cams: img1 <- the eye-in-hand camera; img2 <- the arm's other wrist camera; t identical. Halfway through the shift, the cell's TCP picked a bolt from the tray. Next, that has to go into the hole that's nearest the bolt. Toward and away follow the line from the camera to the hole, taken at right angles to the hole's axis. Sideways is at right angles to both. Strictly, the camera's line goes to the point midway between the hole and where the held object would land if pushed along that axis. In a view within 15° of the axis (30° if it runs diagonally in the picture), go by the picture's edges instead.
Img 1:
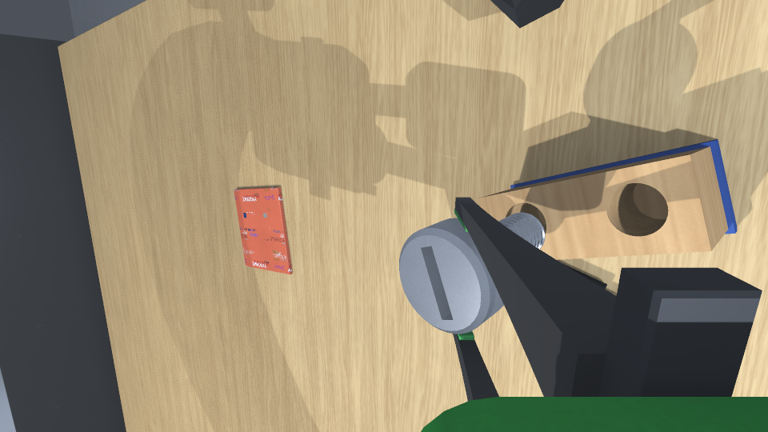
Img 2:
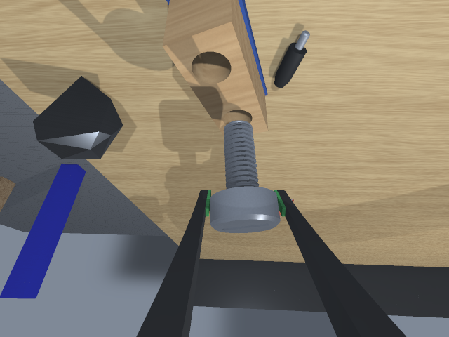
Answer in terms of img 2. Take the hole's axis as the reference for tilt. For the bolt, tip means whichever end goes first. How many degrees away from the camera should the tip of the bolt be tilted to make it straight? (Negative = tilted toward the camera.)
-2.6°
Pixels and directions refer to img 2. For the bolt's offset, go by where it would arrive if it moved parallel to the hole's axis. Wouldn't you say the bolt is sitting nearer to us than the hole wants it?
Yes
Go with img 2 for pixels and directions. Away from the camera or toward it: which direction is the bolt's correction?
Away from the camera.
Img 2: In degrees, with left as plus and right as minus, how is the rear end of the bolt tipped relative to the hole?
-2.1°
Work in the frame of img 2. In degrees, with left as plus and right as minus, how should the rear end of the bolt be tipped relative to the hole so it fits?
+2.1°
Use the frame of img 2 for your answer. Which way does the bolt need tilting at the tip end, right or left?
Right
